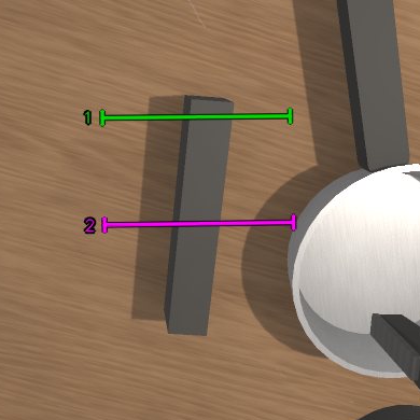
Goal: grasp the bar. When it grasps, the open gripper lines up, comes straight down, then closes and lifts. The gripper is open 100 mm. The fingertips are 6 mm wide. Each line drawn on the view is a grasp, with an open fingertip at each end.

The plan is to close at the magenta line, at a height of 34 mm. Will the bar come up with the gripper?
No
